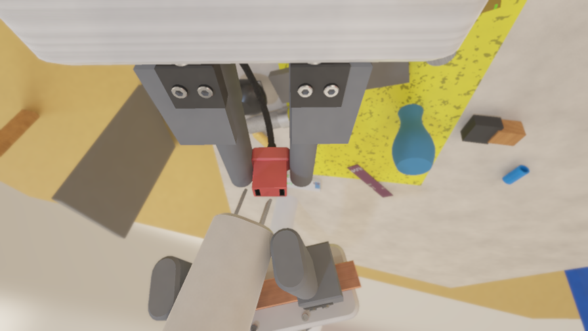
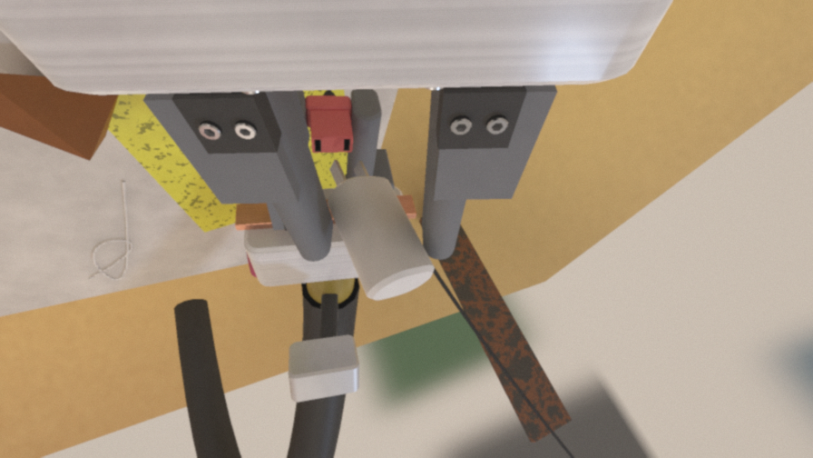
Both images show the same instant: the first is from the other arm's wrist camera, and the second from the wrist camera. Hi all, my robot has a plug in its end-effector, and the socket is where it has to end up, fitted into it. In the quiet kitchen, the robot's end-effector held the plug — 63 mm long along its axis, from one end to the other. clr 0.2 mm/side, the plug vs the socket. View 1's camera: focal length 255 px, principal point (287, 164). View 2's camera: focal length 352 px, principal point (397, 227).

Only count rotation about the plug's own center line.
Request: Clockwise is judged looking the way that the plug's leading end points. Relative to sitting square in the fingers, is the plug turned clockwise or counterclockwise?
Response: clockwise
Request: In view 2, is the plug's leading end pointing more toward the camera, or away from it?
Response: away
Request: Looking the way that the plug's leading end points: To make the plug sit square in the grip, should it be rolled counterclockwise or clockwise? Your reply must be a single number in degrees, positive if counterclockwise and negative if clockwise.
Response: +33
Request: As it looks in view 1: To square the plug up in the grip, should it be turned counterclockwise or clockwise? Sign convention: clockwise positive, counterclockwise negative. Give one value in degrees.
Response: -33
